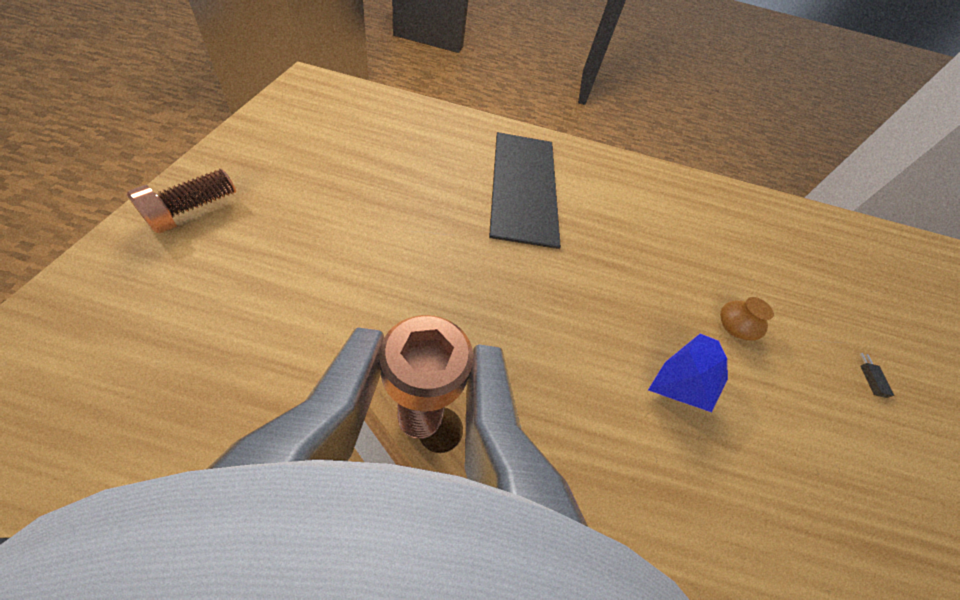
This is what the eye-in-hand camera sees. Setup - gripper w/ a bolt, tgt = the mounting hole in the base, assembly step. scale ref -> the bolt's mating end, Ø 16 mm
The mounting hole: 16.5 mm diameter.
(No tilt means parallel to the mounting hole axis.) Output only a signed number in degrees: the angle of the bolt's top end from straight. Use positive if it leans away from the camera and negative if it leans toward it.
3
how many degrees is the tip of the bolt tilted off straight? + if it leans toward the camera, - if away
+3°
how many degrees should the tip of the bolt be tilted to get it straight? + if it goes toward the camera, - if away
-3°
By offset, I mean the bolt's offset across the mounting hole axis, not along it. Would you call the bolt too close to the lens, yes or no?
No
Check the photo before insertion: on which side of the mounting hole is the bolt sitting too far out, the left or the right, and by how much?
The left, 8.1 mm
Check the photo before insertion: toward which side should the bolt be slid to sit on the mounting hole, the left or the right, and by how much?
The right, 8.1 mm
